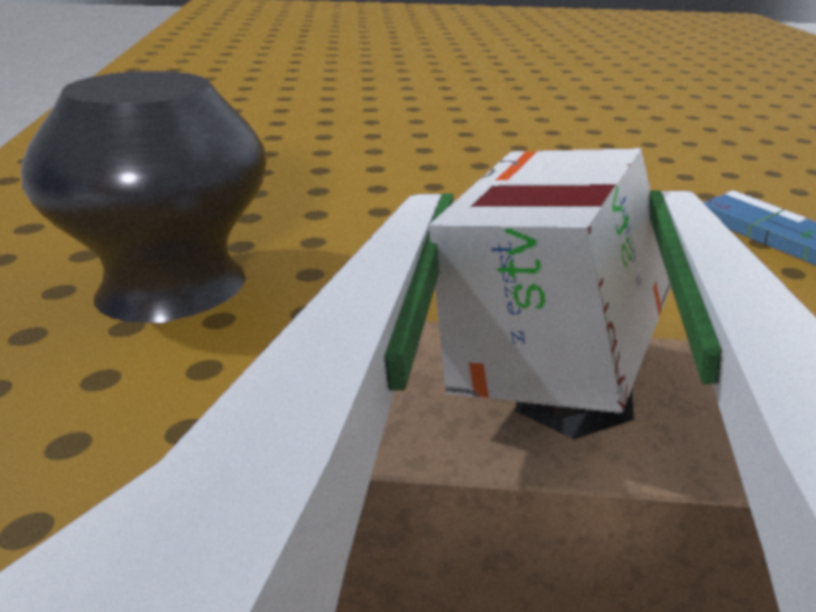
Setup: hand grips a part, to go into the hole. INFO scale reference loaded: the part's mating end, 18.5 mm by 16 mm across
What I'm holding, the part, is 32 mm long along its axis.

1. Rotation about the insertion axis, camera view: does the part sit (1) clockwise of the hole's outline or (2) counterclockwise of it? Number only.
1

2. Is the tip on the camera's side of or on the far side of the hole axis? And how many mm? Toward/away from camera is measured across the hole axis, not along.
far side, 0.2 mm

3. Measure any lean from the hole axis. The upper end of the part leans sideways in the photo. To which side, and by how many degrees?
Left, 12°

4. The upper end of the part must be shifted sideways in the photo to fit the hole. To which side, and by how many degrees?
Right, 12°

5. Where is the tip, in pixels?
(576, 380)

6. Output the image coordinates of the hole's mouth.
(575, 393)

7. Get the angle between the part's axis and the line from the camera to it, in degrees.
54°

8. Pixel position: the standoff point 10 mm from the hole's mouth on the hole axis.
(580, 337)

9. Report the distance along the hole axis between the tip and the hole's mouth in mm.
2.2 mm

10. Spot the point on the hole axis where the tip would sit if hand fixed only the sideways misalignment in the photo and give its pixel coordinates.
(576, 381)

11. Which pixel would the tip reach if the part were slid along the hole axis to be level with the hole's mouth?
(575, 392)

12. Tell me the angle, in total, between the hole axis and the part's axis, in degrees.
12°
